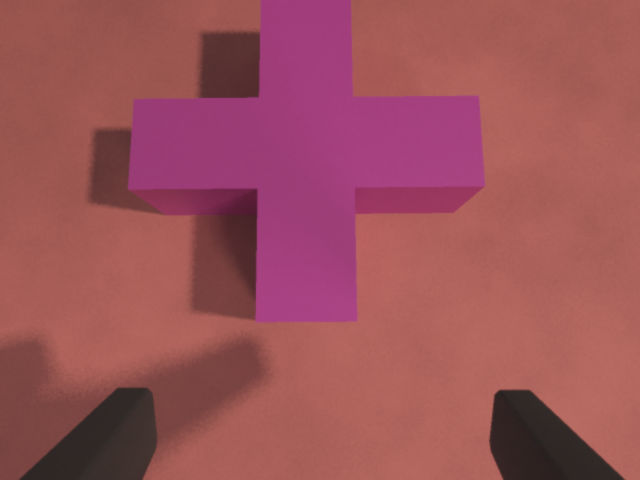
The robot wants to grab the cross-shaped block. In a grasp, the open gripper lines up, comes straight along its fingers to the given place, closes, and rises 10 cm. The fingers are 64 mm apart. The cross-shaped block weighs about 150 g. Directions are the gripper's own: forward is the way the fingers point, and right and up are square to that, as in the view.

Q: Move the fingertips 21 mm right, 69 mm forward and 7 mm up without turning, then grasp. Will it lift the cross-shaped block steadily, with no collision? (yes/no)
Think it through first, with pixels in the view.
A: Open fingertips: (290, 266) and (487, 267)
Their height above the table: 12 mm
Way in: a finger hits the cross-shaped block at (282, 314).
Answer: no

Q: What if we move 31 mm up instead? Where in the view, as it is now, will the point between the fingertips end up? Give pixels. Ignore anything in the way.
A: (323, 264)

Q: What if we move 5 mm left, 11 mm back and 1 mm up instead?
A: (291, 451)

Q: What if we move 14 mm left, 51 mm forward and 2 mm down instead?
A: (276, 313)

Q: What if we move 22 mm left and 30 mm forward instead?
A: (236, 343)

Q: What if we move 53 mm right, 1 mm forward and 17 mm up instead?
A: (616, 338)

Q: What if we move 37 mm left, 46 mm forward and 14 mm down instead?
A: (195, 360)

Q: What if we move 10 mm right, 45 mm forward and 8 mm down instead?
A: (357, 344)
